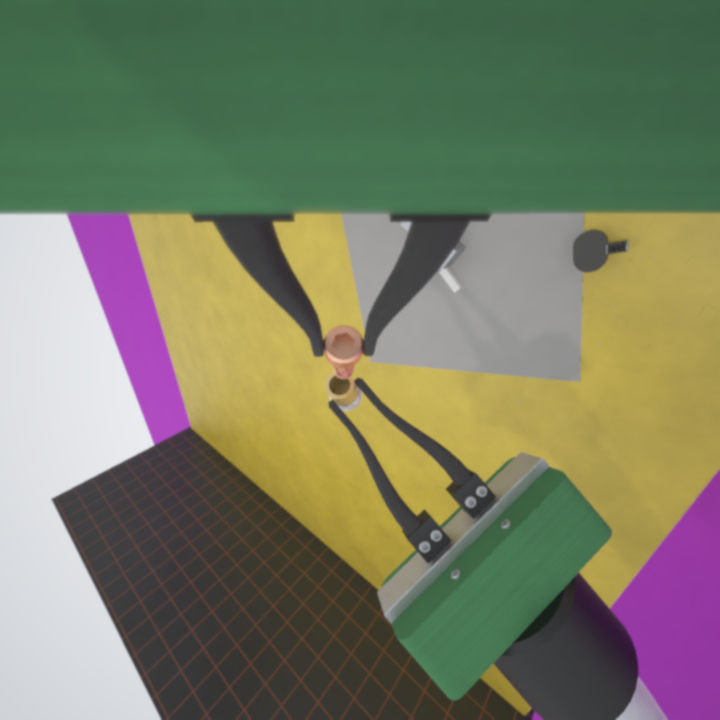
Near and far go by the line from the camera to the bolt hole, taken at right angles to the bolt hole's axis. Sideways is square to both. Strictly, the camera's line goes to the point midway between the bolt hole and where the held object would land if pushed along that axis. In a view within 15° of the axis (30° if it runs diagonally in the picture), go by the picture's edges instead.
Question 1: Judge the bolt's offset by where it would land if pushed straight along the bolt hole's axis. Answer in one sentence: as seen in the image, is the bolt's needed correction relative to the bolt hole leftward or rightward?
Its needed correction is leftward.
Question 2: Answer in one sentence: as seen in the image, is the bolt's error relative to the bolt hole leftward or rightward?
Its error is rightward.
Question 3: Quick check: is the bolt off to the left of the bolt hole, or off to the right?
It's off to the right.
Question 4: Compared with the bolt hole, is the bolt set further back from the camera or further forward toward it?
Further back
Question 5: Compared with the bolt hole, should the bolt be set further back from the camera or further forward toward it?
Further forward
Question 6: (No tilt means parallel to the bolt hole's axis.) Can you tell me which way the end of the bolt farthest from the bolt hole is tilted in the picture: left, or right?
Right
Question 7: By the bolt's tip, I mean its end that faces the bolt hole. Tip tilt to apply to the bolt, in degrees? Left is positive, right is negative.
-7°
